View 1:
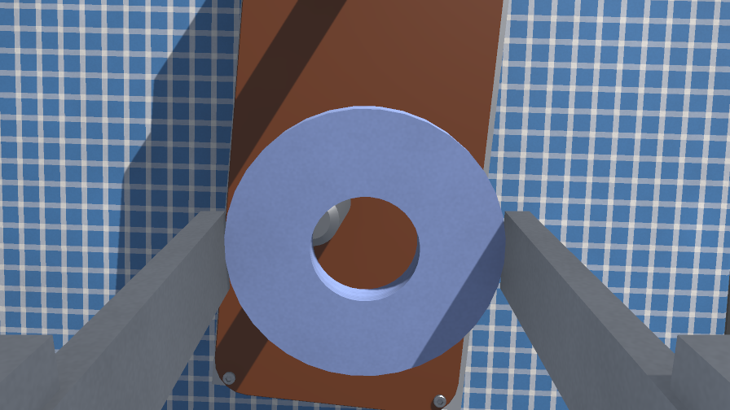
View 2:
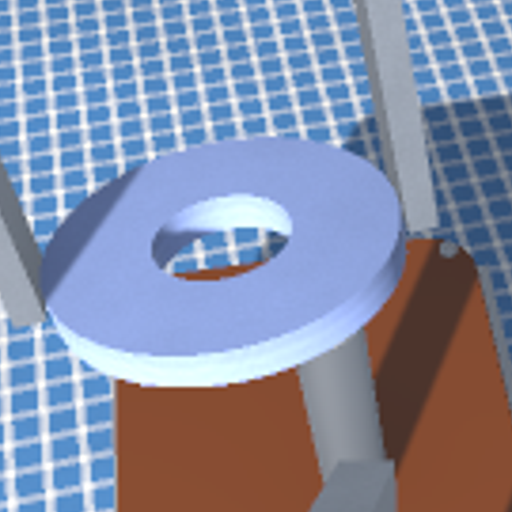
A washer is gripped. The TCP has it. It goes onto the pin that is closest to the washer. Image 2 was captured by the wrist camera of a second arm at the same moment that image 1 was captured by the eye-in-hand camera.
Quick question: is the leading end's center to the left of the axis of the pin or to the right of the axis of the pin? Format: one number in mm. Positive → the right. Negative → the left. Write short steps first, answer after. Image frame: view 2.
Leading end at (231, 268), pin at (323, 312)
Gap along the axis ≈ 11.8 mm
Pushed straight on, it lands at (244, 317)
Its miss has a component of 78.0 px to the left
Scale that way ≈ 6.01 px/mm
Offset = 78.0 / 6.01 = 13.0 mm
Final answer: -13.0
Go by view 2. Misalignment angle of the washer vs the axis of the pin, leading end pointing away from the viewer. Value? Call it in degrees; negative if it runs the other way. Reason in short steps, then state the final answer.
If it were straight, the washer would be seen about 45° from end-on
It's seen about 55° from end-on
Its rear end leans 55 - 45 = 10° away from the viewer, so its leading end points toward the viewer
Final answer: -10
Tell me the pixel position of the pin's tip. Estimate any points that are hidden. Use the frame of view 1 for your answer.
(311, 220)
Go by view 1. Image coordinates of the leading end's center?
(365, 240)
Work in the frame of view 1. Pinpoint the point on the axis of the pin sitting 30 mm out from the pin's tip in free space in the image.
(291, 239)
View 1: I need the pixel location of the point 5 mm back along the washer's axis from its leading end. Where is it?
(365, 248)
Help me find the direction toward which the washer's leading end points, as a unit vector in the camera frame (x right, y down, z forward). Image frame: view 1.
[0.00, -0.25, 0.97]
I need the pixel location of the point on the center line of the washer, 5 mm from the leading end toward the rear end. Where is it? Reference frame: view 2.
(224, 243)
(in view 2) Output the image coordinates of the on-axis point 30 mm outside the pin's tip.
(297, 179)
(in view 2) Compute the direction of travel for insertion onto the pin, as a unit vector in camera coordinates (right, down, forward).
[0.00, 0.60, 0.80]
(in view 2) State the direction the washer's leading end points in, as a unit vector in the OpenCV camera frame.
[0.08, 0.70, 0.71]
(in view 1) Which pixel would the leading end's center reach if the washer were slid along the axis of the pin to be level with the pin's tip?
(366, 233)
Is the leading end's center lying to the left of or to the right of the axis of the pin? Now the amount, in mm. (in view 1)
12.9 mm right
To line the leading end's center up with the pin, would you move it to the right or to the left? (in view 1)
left
